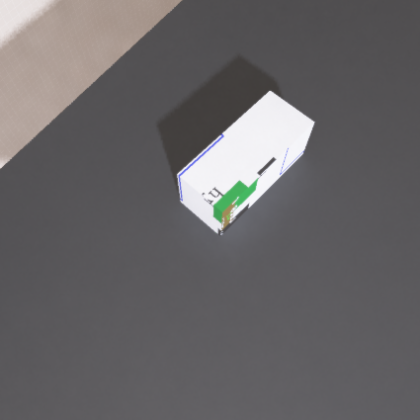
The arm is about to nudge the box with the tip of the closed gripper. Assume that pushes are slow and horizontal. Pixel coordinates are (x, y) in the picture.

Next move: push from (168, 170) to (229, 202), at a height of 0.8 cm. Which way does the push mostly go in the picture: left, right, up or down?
right

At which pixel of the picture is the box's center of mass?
(245, 163)

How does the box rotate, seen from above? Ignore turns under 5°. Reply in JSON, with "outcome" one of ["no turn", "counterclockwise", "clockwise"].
{"outcome": "counterclockwise"}
